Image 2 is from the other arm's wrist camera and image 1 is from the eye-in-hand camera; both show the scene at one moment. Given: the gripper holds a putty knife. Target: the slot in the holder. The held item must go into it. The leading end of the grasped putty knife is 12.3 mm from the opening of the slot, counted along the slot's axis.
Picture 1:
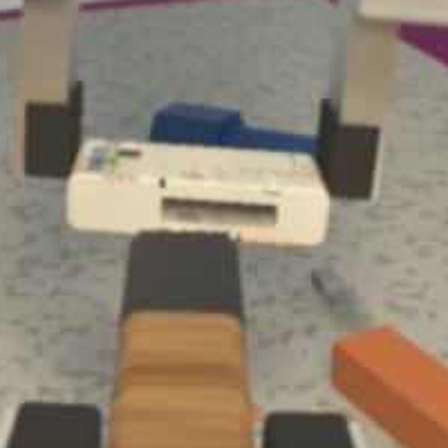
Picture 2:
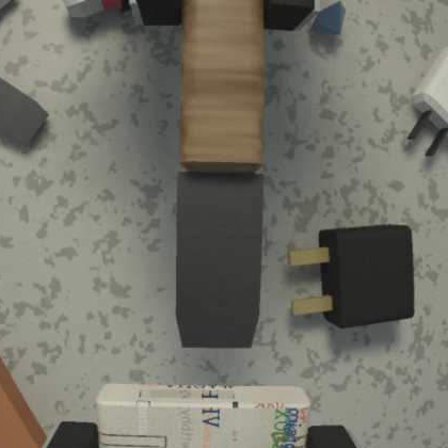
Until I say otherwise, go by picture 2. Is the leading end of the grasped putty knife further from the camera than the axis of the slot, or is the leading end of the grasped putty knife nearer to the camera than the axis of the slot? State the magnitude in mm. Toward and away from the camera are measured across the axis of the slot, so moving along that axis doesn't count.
further, 0.5 mm
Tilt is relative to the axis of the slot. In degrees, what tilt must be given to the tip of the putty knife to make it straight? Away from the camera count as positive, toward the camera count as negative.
+3°
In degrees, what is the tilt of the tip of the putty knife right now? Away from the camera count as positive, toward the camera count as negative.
-3°
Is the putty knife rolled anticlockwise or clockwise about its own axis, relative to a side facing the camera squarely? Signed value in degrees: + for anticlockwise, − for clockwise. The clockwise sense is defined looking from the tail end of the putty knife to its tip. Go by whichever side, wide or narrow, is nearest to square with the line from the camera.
5
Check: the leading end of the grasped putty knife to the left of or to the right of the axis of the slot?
right
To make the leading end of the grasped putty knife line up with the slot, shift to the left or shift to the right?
left
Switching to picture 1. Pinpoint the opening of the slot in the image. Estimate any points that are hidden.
[218, 212]
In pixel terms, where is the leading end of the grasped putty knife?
[183, 232]
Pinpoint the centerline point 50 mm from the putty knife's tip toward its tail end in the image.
[181, 363]
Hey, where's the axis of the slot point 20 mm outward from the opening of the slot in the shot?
[222, 247]
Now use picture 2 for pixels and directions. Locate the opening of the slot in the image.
[186, 393]
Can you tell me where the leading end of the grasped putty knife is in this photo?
[216, 347]
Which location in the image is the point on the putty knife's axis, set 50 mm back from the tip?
[221, 139]
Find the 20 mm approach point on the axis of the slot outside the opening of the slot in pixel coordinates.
[187, 317]
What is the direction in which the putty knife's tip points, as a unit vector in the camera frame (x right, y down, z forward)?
[-0.02, 0.98, 0.21]
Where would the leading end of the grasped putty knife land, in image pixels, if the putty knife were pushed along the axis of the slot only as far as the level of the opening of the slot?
[215, 393]
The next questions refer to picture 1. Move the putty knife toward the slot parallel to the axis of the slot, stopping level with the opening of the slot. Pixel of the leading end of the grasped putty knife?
[183, 212]
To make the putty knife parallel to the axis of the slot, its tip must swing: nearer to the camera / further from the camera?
further
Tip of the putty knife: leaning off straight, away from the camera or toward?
Toward
